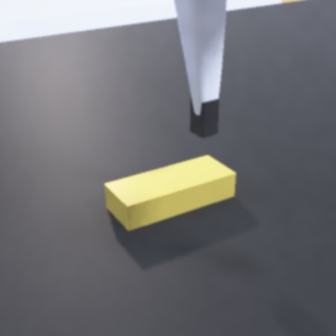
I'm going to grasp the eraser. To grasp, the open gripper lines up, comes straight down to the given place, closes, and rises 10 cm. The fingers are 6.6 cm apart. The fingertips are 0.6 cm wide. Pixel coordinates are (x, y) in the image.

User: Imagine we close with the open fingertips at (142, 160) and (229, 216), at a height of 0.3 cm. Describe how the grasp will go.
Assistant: It's held firmly, and lifts cleanly.
